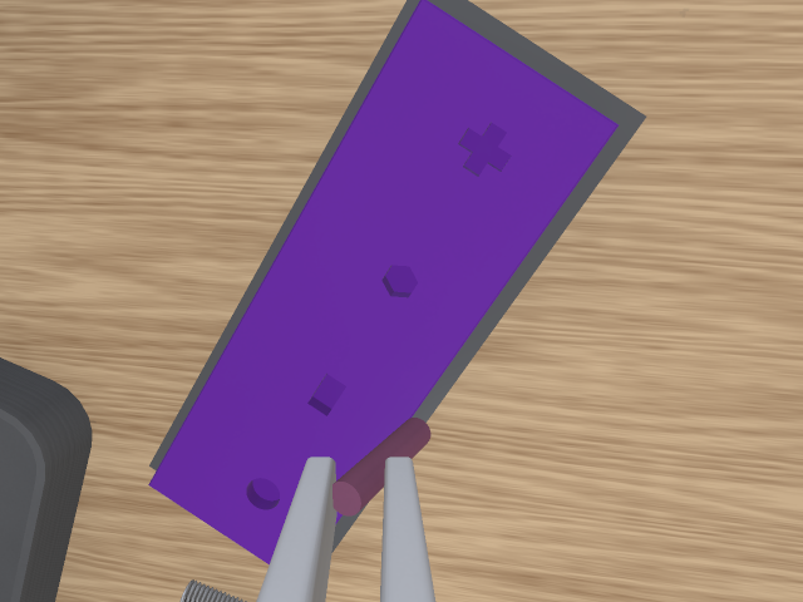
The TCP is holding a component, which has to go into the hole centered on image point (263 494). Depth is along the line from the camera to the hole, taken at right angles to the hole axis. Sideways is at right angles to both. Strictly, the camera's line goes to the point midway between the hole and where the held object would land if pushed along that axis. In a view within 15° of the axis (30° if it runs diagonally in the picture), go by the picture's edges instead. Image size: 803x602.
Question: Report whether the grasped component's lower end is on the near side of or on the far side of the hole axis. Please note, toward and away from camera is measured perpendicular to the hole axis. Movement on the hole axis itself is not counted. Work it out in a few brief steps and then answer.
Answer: Leading end at [416, 431], hole at [263, 494]
Gap along the axis ≈ 1.0 mm
Pushed straight in, it lands at [417, 429]
Its miss has a component of 131.7 px to the near side
Scale that way ≈ 3.77 px/mm
Offset = 131.7 / 3.77 = 34.9 mm
=> near side
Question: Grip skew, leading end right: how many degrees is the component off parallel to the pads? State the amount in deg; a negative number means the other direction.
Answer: 26
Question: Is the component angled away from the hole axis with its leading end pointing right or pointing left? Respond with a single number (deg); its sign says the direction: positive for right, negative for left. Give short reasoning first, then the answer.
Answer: Leading end at [416, 431]
30 mm back along its center line: [347, 496]
If it were straight, that would be at [389, 508]
The difference has a component of 42.2 px left
At about 5.66 px/mm, that's 42.2 / 5.66 = 7.5 mm
Its tail end leans asin(7.5 / 30) = 14° that way, so its leading end points right
=> 14
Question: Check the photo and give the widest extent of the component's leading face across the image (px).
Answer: 31
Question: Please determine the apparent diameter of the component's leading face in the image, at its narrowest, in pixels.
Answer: 25
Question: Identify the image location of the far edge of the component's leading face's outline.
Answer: [410, 442]
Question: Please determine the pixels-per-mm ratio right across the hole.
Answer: 4.2
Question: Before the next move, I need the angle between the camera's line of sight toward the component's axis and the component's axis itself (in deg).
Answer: 34
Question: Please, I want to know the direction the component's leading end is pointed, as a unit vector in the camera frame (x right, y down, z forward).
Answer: [0.43, -0.21, 0.88]
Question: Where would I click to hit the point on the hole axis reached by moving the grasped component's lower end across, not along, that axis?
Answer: [261, 496]
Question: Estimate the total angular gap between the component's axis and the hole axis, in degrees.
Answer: 15
